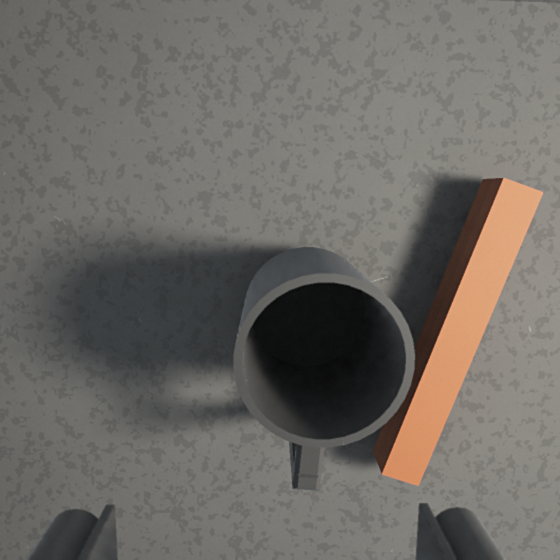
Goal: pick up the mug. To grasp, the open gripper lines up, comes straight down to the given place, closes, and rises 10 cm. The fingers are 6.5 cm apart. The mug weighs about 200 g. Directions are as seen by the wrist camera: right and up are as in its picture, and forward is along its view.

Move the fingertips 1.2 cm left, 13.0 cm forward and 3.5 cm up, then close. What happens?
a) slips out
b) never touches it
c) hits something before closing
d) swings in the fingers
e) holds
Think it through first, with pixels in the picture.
Open fingertips: (179, 325) and (317, 325)
Their height above the table: 5.1 cm
Way in: clear.
The fingers overlap it by 4.2 cm from their tips.
Width at the pads: 0.5 cm
Once gripped, the pads press on it about 10° from head-on.
Weight: about 200 g
Center of mass: (311, 340), 3.4 cm horizontally from the middle of where it's gripped
The pads can hold that.
Answer: e

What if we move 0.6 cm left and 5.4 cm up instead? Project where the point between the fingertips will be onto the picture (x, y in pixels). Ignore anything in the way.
(238, 294)

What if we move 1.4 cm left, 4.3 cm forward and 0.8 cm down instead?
(225, 494)

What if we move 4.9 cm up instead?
(267, 314)

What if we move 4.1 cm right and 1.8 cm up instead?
(456, 460)

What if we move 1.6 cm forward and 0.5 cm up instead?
(269, 490)

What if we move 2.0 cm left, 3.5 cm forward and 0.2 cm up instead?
(200, 472)

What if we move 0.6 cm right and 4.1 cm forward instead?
(289, 471)
